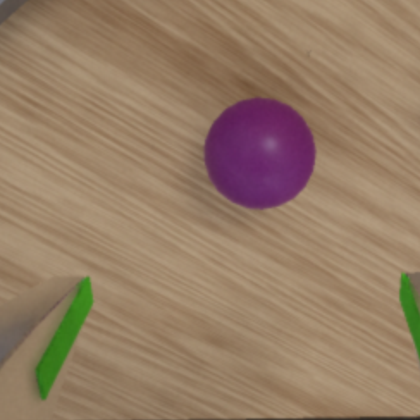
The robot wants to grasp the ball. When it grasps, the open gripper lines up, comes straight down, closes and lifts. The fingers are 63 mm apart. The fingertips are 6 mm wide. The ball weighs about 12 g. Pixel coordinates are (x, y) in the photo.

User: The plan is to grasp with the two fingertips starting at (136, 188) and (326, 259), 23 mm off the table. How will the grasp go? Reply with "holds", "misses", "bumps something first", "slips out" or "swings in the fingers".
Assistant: misses
